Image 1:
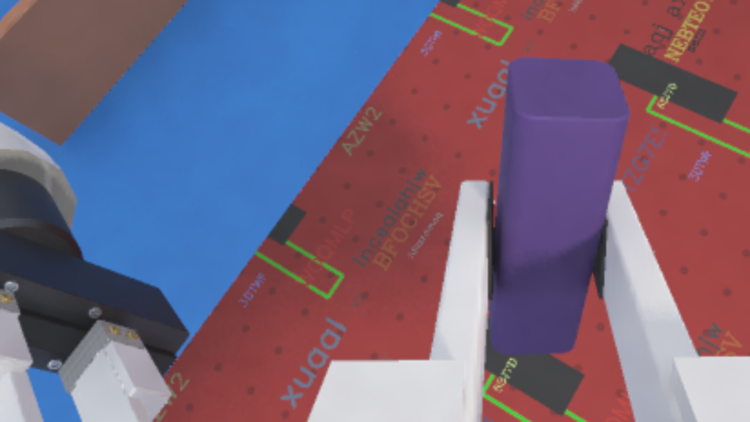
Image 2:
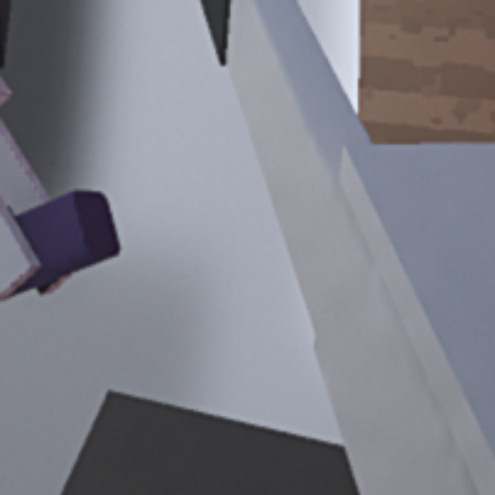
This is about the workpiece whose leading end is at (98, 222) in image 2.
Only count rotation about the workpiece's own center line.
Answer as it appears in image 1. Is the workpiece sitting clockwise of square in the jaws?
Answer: no
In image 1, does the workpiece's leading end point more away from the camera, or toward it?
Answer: away
